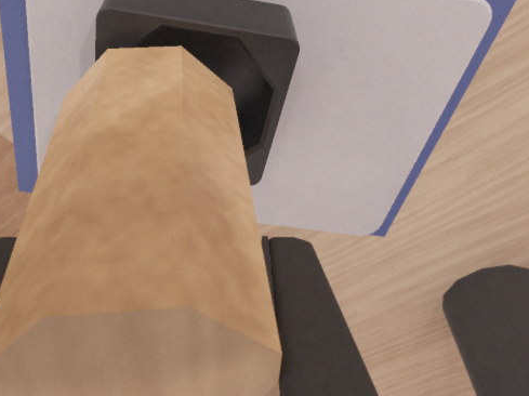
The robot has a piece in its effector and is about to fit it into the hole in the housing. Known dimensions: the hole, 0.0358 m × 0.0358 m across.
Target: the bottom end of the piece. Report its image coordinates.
(152, 120)
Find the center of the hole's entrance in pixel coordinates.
(188, 108)
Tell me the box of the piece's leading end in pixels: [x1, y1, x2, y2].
[67, 46, 231, 182]
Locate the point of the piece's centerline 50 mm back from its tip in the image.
(140, 324)
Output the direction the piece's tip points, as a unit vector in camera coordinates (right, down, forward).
[-0.08, -0.60, 0.80]
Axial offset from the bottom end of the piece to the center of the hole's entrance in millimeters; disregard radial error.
3.9 mm
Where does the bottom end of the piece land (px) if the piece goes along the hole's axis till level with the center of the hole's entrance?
(154, 110)
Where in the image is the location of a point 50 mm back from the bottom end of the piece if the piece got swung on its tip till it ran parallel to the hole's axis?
(110, 329)
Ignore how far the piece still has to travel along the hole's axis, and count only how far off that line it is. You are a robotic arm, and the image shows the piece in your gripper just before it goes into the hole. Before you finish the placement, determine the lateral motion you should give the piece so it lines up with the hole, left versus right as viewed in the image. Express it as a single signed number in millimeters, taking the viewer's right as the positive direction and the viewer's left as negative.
+7.4 mm
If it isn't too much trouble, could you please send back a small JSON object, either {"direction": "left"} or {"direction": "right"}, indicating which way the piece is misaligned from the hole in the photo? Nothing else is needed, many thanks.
{"direction": "left"}
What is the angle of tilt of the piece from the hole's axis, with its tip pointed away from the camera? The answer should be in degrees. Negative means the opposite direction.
2
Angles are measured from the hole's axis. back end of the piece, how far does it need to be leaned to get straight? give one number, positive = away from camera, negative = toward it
+2°
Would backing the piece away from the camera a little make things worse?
Yes
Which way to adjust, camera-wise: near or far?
Near.
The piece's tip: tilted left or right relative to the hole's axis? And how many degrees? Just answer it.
left, 4 deg
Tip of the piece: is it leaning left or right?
Left.
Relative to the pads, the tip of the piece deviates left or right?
left
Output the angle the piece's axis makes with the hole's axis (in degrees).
5 deg
